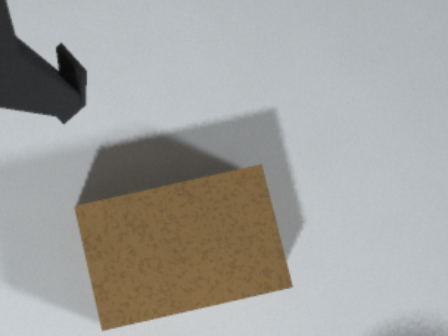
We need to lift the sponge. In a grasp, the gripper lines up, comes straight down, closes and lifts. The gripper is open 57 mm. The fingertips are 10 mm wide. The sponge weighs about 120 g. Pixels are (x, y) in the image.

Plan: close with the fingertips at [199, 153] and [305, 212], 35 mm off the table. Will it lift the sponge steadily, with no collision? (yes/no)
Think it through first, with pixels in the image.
Way in: clear.
Between the pads: nothing. They close 9 mm short of it.
Answer: no
